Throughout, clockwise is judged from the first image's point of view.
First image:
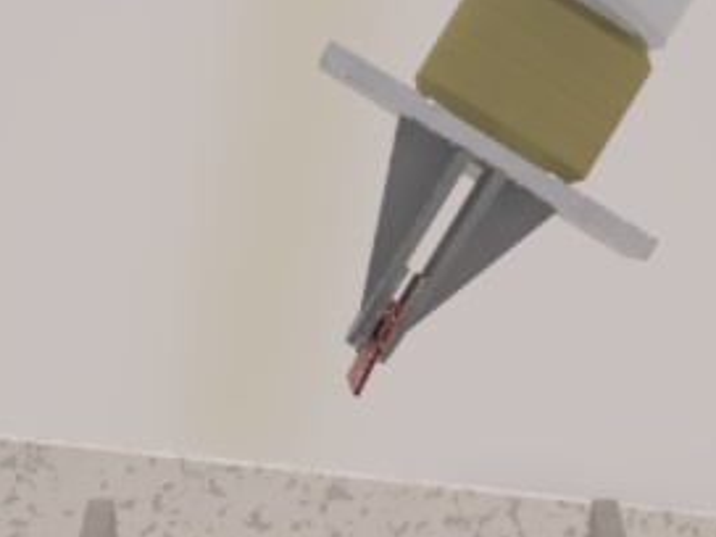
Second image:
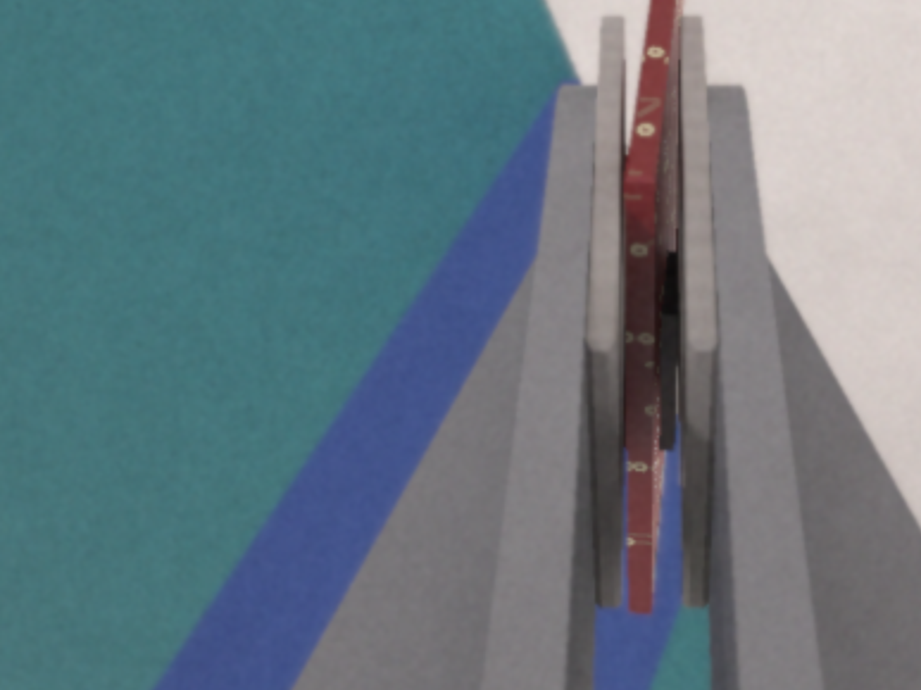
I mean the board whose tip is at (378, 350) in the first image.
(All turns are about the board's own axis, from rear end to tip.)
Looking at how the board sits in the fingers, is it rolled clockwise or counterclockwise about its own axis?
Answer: Counterclockwise
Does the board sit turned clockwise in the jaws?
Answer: No
